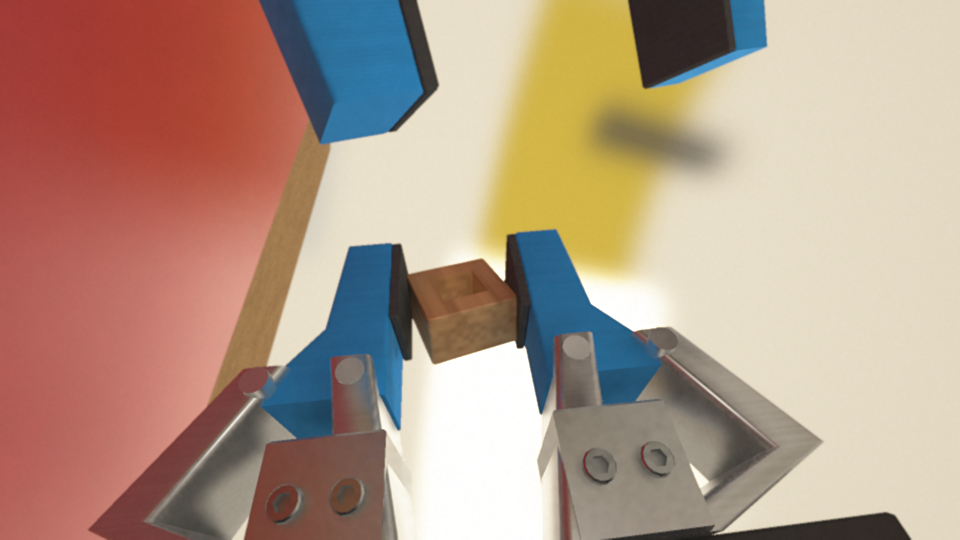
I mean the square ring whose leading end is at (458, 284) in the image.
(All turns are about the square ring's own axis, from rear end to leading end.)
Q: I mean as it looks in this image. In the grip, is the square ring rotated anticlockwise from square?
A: Yes

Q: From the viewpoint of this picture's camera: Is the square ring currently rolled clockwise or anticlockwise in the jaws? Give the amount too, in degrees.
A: 17° anticlockwise

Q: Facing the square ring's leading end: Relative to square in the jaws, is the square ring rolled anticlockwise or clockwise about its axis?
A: Anticlockwise
